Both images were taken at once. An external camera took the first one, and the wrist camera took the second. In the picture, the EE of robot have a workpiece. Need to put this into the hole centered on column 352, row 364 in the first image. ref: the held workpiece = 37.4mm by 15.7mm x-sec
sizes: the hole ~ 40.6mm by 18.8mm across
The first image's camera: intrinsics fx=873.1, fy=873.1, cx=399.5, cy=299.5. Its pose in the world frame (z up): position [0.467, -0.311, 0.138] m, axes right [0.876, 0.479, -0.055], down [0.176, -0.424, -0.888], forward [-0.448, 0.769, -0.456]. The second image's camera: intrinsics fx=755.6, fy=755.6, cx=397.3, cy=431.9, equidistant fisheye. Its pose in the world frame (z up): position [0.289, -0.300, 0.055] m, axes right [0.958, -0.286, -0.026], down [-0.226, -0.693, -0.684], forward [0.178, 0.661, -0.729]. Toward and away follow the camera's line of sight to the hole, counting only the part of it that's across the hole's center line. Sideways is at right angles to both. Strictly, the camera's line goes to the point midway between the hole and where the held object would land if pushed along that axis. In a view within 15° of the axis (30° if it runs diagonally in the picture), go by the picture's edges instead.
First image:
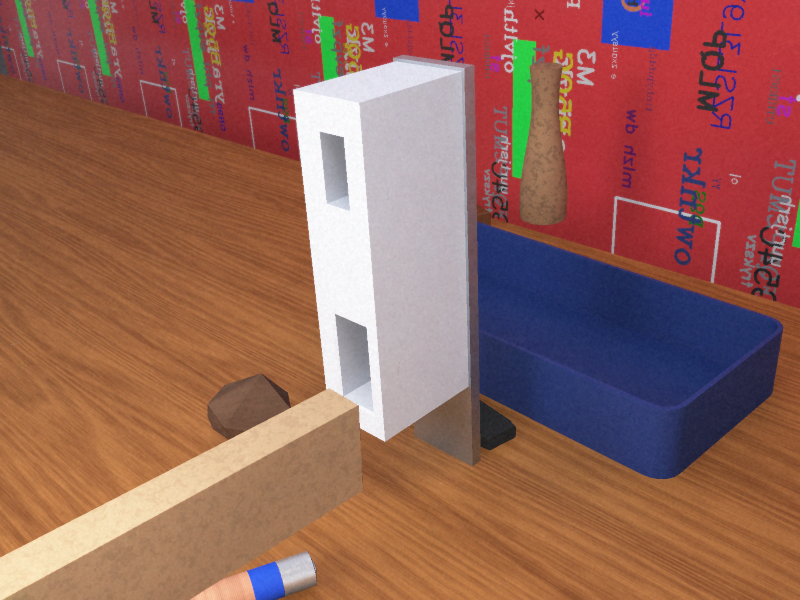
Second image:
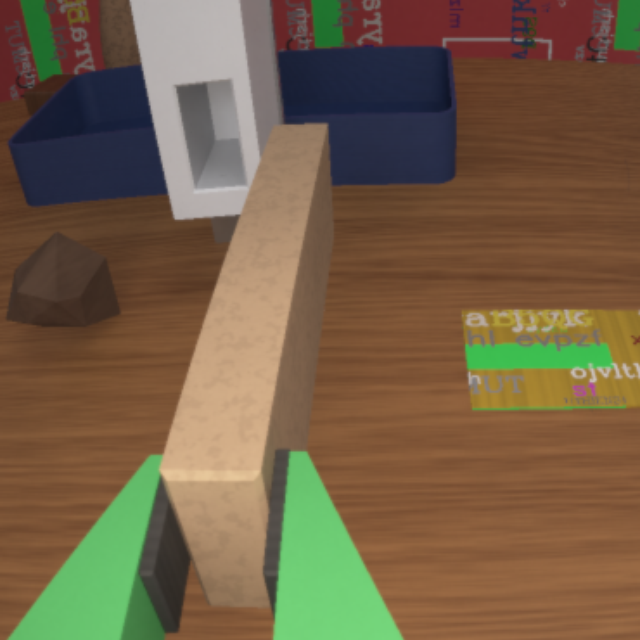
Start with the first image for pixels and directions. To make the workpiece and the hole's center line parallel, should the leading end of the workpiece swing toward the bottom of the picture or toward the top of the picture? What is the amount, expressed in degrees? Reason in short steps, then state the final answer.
Leading end at [348, 438]
50 mm back along its center line: [234, 504]
If it were straight, that would be at [236, 509]
The difference has a component of 5.9 px toward the top of the picture
At about 3.08 px/mm, that's 5.9 / 3.08 = 1.9 mm
Its rear end leans asin(1.9 / 50) = 2° that way, so its leading end points toward the bottom of the picture
So: up, 2°

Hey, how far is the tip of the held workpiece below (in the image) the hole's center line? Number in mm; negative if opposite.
23.6

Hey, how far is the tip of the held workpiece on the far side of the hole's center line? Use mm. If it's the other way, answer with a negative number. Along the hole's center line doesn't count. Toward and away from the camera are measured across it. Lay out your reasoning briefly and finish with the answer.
The first image: leading end at [348, 438], hole at [352, 364]
The second image: leading end at [305, 179], hole at [211, 138]
Let g be the gap along the axis, d the offset away from the first image's camera, and s the offset downward in the first image
s ≈ 23.6 mm
In the first image it looks 14.5 mm out along the axis: 0.83 g + 0.56 d - 0.02 s = 14.5
In the second image it looks 0.8 mm out along the axis: 0.45 g + 0.84 d + 0.29 s = 0.8
Solving: g = 35.9 mm, d = -26.4 mm
So: -26.4

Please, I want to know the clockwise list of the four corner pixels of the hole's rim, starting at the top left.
[333, 314], [365, 328], [372, 413], [341, 397]

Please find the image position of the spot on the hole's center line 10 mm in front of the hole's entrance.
[334, 374]

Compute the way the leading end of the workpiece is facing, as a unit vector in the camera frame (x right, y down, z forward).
[0.71, -0.33, 0.62]

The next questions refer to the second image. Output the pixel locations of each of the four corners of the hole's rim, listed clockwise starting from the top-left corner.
[175, 87], [229, 81], [245, 186], [194, 191]

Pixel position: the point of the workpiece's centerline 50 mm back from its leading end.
[284, 269]

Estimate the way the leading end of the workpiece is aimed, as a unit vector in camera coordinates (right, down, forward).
[0.00, -0.71, 0.71]

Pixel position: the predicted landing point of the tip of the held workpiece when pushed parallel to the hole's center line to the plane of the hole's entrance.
[313, 132]

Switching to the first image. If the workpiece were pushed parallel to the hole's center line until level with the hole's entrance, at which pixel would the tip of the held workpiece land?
[415, 396]

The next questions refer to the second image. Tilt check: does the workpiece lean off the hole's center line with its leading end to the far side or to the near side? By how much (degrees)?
far side, 1°

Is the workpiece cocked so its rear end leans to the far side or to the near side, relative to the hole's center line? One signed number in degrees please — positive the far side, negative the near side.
-1

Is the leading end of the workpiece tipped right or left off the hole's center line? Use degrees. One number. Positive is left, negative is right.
-2

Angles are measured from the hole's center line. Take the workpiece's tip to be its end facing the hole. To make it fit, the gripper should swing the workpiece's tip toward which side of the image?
Left
